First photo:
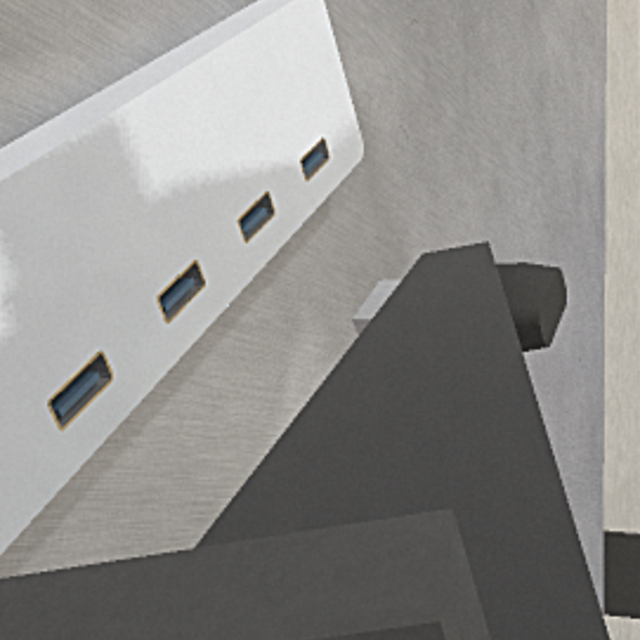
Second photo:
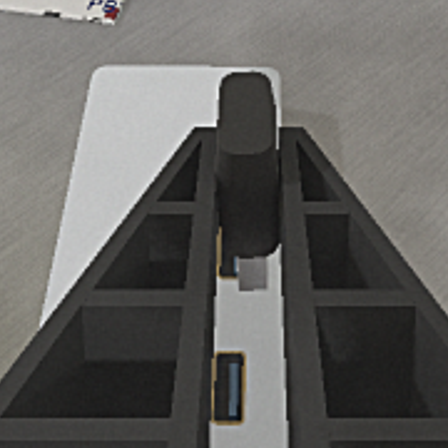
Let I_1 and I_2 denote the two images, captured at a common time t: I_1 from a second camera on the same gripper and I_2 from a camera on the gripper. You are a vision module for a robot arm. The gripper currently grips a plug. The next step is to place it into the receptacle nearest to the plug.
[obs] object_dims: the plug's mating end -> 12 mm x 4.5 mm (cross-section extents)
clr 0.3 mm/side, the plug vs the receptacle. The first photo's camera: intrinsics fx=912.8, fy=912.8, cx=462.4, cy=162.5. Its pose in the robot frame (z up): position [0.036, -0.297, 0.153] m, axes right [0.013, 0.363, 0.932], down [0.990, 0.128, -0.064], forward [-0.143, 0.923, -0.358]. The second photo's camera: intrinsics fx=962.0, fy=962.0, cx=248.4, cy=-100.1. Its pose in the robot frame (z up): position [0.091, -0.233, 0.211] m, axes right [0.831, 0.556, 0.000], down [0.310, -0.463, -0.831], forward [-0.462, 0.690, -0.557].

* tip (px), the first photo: [369, 309]
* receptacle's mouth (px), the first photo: [182, 290]
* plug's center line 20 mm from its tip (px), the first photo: [474, 307]
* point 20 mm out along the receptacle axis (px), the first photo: [273, 289]
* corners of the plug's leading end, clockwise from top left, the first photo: [379, 279], [386, 300], [358, 341], [350, 319]
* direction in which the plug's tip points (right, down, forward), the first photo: [-0.91, 0.08, 0.40]
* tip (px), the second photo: [252, 256]
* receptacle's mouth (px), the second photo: [228, 386]
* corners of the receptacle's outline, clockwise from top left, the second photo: [215, 353], [243, 353], [242, 422], [212, 421]
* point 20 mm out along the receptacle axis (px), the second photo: [227, 321]
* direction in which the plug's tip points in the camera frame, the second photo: [0.03, 0.81, 0.58]
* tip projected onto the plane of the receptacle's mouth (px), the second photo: [252, 389]
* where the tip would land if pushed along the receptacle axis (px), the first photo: [188, 311]
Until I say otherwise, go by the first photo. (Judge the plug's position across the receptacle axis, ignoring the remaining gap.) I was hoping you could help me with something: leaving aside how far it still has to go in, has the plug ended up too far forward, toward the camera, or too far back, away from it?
back
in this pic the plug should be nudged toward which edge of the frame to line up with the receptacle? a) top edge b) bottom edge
a
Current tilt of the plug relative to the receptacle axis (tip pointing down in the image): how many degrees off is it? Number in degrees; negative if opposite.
1
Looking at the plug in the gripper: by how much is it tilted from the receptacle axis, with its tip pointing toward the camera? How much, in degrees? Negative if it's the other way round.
-2
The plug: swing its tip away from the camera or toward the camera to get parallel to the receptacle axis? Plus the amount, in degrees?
2 degrees toward
